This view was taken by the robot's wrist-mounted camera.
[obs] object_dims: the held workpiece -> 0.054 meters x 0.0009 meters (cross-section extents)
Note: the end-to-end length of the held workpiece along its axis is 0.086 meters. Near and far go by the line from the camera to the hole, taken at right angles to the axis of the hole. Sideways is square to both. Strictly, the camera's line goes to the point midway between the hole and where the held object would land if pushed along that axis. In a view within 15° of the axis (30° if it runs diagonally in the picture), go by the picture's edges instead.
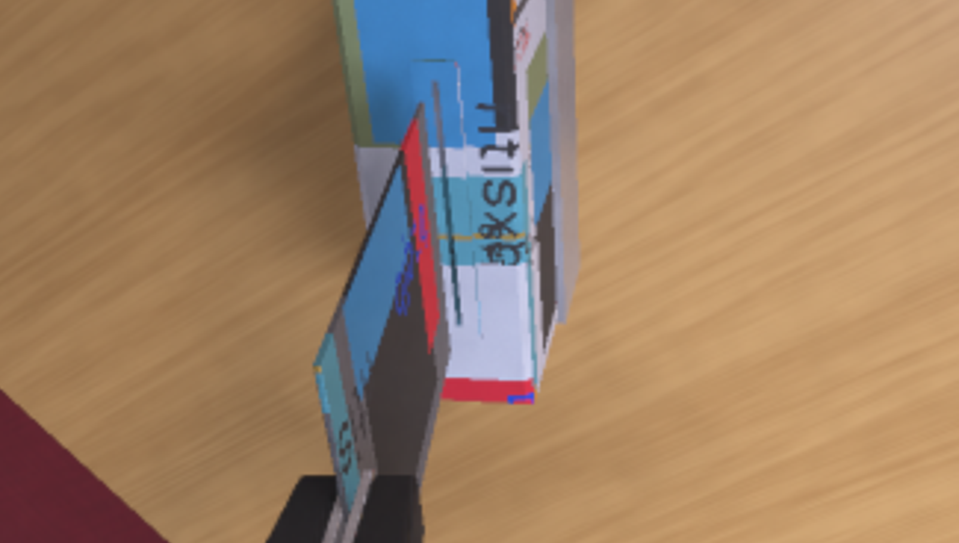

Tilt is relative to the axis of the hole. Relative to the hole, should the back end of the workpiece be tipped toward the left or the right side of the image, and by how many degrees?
Toward the left side, 4.9 degrees

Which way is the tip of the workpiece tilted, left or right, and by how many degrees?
Left, 4.9 degrees
